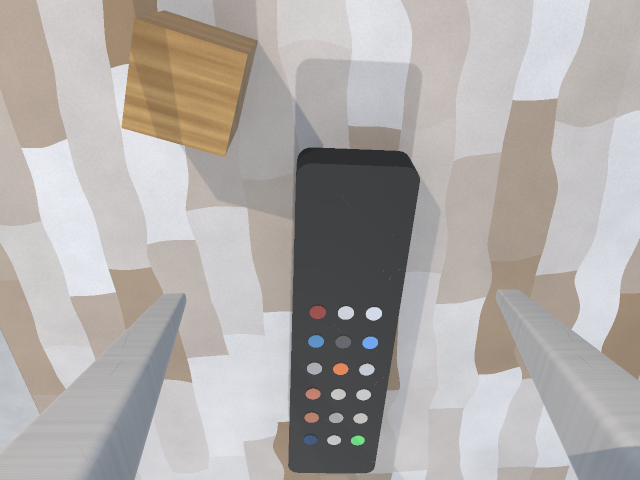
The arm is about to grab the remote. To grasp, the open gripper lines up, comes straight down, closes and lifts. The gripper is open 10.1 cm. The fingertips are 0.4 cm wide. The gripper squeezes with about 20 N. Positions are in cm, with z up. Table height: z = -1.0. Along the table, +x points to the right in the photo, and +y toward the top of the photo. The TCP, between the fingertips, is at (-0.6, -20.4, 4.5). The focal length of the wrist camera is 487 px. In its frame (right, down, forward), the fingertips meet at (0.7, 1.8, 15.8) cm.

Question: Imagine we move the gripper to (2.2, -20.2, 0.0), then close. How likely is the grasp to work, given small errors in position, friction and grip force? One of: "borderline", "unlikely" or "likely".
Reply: unlikely

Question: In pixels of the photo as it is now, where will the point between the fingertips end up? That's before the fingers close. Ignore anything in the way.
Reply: (405, 227)

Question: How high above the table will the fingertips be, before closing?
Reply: 1.0 cm
